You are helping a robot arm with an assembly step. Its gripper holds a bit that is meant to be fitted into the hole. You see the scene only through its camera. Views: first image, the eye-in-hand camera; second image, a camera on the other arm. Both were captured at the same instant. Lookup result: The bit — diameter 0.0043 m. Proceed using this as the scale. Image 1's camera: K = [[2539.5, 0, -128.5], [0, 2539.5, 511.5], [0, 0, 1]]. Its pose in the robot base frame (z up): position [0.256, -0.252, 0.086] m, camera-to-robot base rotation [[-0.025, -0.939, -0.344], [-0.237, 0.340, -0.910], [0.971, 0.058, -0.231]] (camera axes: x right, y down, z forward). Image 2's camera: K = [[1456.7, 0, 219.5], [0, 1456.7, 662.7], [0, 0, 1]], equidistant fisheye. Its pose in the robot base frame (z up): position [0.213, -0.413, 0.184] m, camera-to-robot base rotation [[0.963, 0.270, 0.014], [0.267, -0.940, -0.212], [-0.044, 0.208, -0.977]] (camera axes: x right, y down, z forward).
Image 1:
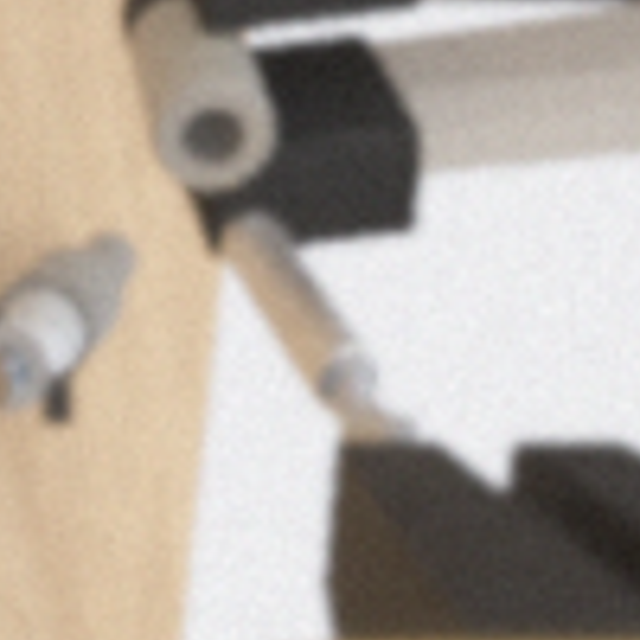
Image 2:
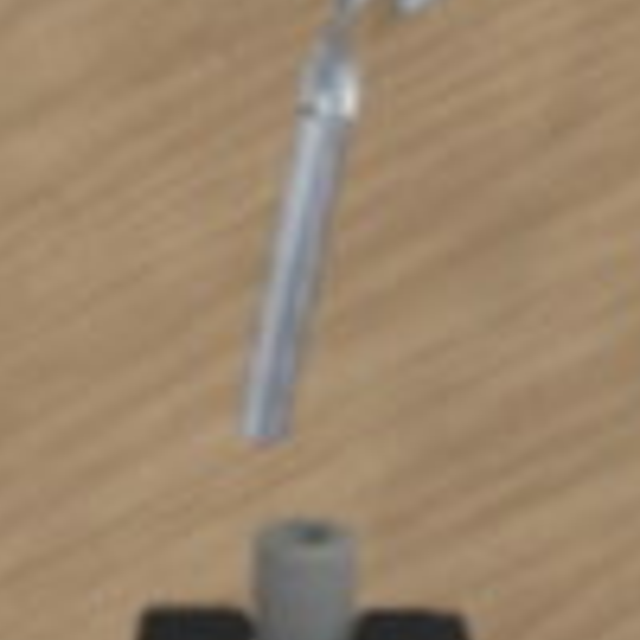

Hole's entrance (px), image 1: (212, 137)
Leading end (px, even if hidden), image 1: (252, 243)
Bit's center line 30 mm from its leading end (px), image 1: (364, 409)
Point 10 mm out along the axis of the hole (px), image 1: (232, 203)
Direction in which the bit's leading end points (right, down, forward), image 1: [-0.07, -0.41, 0.91]
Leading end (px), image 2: (260, 436)
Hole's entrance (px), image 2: (306, 533)
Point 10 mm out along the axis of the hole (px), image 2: (311, 414)
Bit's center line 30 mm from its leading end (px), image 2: (336, 56)
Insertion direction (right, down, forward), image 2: [-0.01, 0.90, 0.44]
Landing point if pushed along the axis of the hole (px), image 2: (258, 538)
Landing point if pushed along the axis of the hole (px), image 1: (234, 186)

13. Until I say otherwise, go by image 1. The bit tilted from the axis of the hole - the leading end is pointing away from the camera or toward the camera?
Away

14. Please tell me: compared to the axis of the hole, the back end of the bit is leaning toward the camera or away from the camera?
Toward

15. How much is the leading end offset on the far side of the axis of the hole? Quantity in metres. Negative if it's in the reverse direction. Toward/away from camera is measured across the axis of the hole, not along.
0.0041

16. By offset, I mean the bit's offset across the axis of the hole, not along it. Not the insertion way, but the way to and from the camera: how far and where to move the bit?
4.1 mm closer to the camera

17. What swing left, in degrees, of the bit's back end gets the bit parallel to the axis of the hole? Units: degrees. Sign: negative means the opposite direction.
6

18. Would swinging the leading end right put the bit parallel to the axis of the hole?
Yes

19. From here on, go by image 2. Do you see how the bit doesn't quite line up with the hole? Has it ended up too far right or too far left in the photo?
It's ended up too far left.

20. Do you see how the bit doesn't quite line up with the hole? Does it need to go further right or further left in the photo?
It needs to go further right.
